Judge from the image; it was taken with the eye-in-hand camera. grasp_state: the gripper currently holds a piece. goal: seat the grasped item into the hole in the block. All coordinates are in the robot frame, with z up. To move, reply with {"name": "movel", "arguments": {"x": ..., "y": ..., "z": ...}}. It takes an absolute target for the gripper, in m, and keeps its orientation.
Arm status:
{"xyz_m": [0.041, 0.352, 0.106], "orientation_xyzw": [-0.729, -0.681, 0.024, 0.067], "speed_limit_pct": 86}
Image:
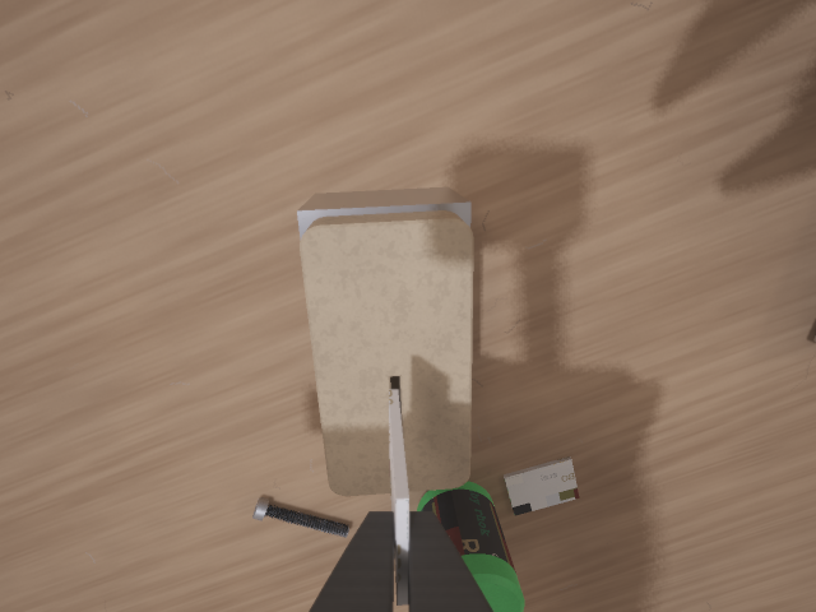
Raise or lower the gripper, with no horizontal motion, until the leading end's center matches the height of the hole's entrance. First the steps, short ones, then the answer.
Now at [0.041, 0.352, 0.106]
Move by [0.000, 0.000, -0.026]
x: 0.041 + 0.000 = 0.041
y: 0.352 + 0.000 = 0.352
z: 0.106 - 0.026 = 0.080
Answer: {"name": "movel", "arguments": {"x": 0.041, "y": 0.352, "z": 0.080}}

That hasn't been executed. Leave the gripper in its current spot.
{"name": "movel", "arguments": {"x": 0.041, "y": 0.352, "z": 0.106}}
